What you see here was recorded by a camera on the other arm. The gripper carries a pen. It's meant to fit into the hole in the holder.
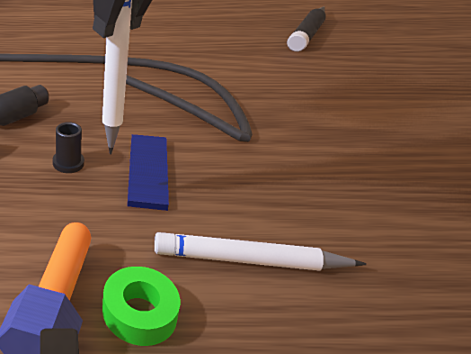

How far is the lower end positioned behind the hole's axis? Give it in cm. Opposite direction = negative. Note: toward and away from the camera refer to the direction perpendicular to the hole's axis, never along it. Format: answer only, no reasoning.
-2.9

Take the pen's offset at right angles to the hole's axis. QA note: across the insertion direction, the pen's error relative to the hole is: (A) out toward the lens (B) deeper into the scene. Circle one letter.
A

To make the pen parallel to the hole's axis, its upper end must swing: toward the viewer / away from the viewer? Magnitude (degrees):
0 degrees

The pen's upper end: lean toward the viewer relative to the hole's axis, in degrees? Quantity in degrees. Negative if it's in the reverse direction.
0

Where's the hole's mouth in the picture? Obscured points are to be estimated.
[68, 128]

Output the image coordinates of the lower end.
[110, 153]

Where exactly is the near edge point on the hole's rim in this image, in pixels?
[68, 134]

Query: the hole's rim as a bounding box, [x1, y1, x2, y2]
[58, 123, 78, 134]

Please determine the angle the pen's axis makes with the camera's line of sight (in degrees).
54

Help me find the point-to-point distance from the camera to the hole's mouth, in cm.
31.2 cm

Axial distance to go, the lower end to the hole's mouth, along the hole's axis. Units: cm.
0.5 cm

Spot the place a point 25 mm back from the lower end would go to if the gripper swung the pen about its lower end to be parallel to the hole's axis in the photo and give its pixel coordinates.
[113, 114]

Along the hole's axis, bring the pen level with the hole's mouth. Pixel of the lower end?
[110, 160]
